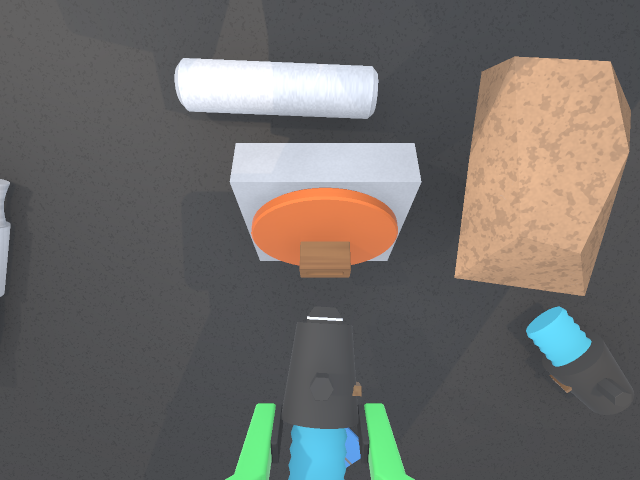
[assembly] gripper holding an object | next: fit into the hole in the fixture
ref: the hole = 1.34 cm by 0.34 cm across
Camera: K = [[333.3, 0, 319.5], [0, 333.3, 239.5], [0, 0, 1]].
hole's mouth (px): [325, 273]
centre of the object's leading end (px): [325, 307]
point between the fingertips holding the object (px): [319, 413]
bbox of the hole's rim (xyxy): [306, 271, 343, 275]
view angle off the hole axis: 67.9°
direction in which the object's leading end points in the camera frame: [0.06, -0.97, 0.24]
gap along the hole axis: 10.9 mm
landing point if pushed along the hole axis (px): [325, 278]
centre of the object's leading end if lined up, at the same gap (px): [325, 303]
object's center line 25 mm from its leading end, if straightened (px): [326, 383]

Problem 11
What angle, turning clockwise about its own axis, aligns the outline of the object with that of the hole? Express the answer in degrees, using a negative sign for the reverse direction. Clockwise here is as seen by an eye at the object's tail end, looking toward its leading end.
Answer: 0.0

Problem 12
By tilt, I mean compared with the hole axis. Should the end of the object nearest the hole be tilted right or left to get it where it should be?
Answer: left

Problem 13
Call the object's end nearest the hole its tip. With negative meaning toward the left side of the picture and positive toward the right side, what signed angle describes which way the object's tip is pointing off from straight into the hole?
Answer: +3.4°

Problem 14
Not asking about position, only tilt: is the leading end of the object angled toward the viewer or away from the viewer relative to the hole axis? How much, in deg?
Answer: 14.0° toward

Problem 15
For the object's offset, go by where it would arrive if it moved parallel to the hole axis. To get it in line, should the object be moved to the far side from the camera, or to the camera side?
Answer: To the camera side, 4.8 mm.
